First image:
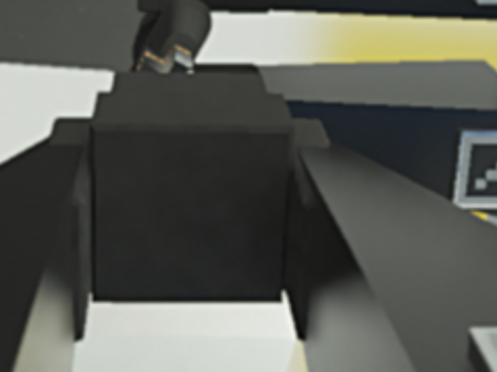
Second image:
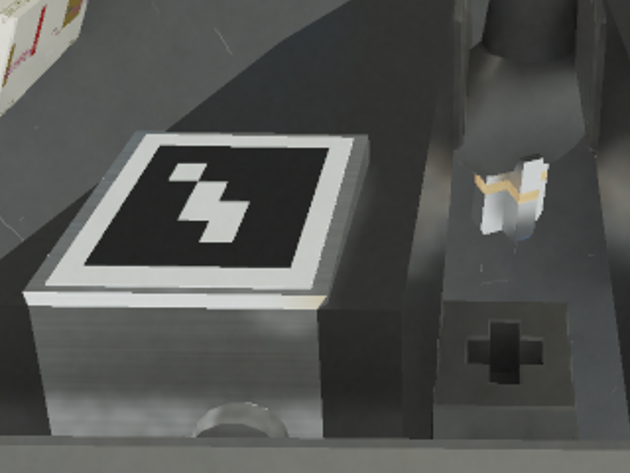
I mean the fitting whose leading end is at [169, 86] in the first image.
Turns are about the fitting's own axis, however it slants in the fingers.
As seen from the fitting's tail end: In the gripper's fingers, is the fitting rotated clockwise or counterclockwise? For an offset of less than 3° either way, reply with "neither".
Counterclockwise
